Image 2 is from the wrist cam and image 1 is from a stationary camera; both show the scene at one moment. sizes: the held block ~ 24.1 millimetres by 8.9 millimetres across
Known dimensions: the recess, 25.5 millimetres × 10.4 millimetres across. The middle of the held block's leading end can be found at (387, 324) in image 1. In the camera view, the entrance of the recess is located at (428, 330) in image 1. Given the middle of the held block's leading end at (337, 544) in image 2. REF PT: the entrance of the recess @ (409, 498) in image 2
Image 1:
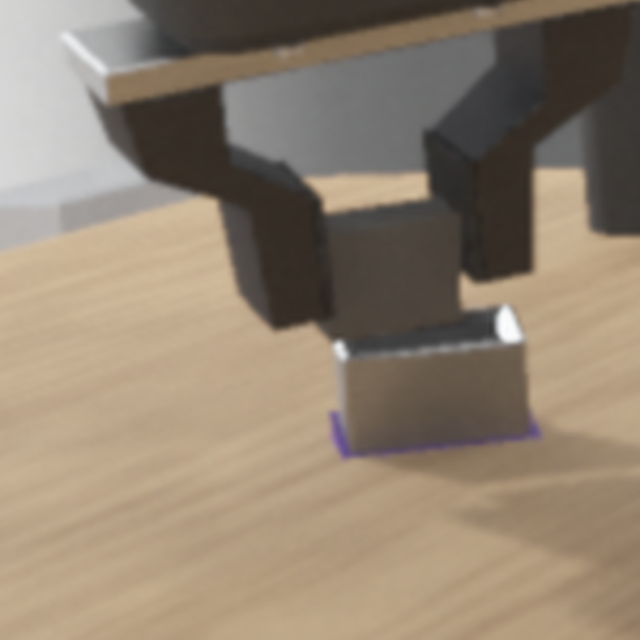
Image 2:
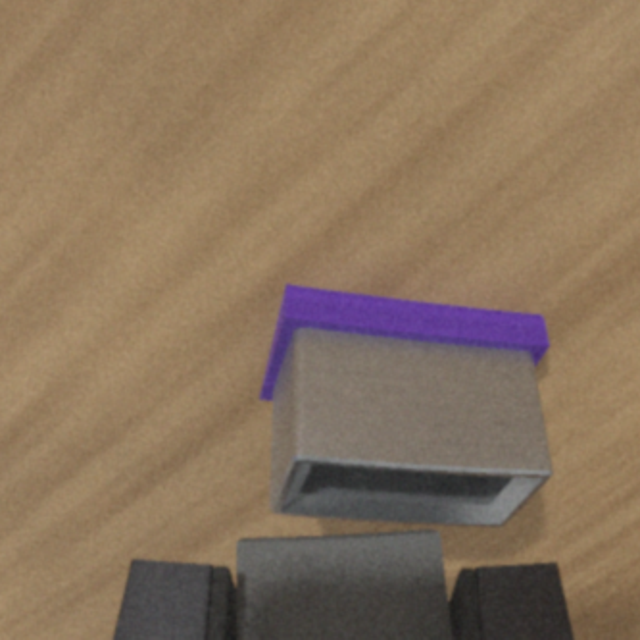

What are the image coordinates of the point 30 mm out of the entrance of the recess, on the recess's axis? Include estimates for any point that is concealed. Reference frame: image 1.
(418, 169)
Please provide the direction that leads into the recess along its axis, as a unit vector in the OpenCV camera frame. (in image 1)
[0.03, 0.88, 0.48]
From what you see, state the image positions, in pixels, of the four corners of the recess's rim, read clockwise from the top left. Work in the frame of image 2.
(315, 472), (522, 484), (491, 518), (298, 507)
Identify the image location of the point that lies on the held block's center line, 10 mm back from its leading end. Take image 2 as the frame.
(342, 620)
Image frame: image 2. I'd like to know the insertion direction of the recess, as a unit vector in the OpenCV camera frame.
[-0.02, -0.65, 0.76]
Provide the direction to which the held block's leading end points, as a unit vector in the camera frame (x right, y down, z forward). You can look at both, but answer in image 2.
[-0.06, -0.67, 0.74]
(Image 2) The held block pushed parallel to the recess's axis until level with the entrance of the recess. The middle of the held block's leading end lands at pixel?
(337, 512)
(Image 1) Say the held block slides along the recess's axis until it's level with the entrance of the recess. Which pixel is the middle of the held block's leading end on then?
(388, 348)
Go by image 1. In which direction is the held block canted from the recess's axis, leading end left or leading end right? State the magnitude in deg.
2 degrees left
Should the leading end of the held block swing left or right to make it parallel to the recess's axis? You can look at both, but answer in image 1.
Right
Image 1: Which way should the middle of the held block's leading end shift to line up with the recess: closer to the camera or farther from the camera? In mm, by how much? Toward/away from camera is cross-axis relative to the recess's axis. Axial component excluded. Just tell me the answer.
7 mm farther
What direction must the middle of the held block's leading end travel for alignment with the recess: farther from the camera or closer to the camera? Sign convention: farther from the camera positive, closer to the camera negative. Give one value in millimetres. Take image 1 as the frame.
+7
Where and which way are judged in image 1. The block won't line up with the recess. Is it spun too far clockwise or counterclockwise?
It's spun 13° too far counterclockwise.
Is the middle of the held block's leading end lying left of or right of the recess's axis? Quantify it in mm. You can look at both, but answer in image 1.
7 mm left
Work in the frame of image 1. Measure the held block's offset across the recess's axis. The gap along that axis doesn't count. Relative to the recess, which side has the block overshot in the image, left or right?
Left
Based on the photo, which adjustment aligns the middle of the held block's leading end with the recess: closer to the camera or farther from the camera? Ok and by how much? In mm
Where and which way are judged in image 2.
3 mm closer
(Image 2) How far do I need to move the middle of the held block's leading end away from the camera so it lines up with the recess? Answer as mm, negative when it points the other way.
-3
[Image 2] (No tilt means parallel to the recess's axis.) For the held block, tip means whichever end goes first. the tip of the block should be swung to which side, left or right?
right
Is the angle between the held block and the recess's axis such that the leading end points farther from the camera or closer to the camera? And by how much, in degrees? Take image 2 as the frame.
1 degree closer
